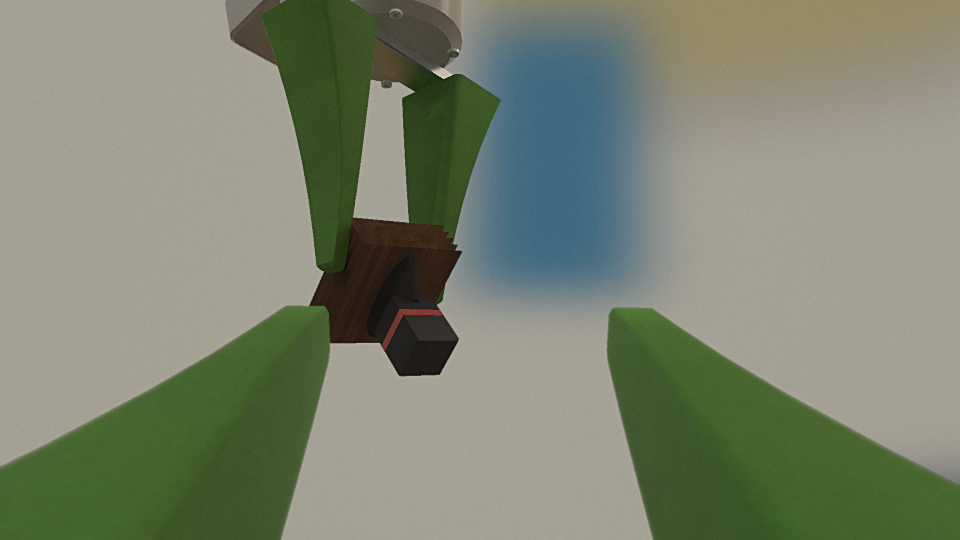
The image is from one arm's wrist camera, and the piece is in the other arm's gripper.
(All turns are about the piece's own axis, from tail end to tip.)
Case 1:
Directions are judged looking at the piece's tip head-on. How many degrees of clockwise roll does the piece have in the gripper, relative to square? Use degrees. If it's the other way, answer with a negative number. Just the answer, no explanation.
-16
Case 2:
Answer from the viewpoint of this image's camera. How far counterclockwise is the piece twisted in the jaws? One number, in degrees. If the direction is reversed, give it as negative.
+16
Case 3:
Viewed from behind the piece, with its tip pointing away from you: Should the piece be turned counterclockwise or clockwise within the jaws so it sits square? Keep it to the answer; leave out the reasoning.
Counterclockwise
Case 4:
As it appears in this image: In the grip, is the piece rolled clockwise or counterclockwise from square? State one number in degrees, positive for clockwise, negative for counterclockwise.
-16
